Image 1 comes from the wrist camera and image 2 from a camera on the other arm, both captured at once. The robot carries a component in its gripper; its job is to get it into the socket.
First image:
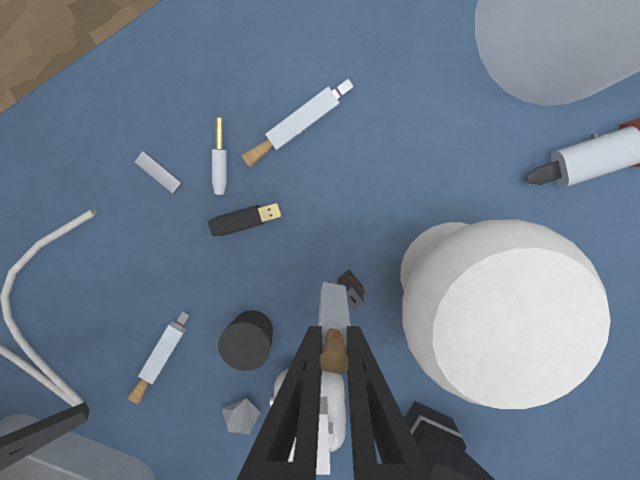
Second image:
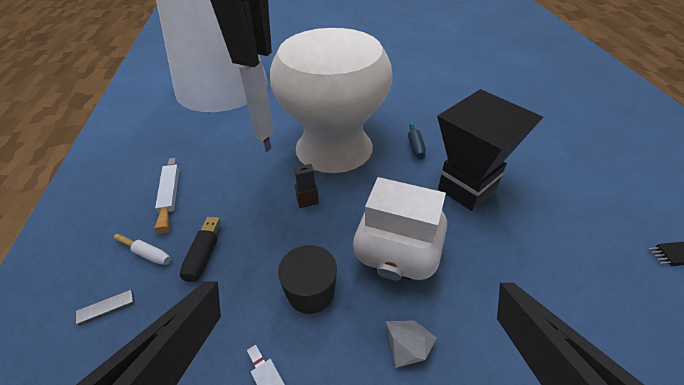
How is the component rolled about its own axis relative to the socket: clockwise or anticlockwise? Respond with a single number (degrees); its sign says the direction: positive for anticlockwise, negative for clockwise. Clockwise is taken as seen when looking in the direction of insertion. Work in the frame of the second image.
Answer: 40
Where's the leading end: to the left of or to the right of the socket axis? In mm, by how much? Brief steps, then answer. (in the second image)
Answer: Leading end at [268, 150], socket at [303, 169]
Gap along the axis ≈ 18.9 mm
Pushed straight in, it lands at [272, 173]
Its miss has a component of 31.4 px to the left
Scale that way ≈ 1.59 px/mm
Offset = 31.4 / 1.59 = 19.7 mm
So: Left, 19.7 mm
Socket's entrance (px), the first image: [353, 299]
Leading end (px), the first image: [332, 281]
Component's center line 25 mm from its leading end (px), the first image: [333, 300]
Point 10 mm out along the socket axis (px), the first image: [354, 306]
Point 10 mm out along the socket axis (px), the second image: [302, 156]
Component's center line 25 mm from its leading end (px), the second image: [260, 114]
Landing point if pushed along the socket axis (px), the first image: [332, 270]
